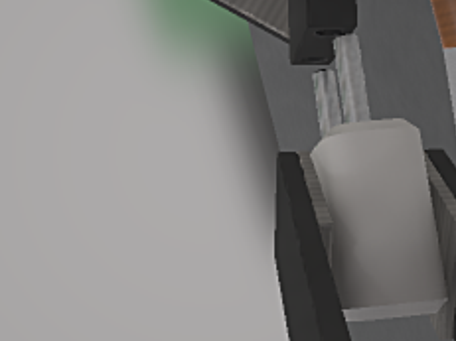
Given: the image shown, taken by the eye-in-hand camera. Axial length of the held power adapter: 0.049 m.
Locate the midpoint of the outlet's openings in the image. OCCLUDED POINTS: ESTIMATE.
[320, 48]
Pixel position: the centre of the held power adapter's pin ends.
[333, 55]
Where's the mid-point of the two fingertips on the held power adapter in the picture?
[355, 202]
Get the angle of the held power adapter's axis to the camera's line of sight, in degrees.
72
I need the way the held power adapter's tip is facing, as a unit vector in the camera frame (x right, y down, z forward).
[-0.10, -0.97, 0.21]
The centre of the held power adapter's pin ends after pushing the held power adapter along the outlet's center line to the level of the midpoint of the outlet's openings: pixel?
[333, 48]
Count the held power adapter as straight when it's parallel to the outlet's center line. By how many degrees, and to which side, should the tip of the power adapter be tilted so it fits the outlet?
6° to the right
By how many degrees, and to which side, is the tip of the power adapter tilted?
6° to the left
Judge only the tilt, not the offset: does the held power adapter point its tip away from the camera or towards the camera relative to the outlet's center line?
away
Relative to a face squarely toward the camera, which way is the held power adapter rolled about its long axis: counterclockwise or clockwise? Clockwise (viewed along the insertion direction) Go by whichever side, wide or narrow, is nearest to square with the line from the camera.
clockwise
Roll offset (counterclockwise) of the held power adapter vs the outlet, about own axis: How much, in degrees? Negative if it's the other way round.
-3
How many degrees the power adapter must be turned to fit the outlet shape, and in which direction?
3° counterclockwise
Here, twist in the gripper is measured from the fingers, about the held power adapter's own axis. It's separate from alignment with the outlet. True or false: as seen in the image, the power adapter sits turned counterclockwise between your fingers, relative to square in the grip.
False
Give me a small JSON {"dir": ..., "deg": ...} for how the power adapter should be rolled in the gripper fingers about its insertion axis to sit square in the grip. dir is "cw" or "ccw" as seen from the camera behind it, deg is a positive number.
{"dir": "ccw", "deg": 3}
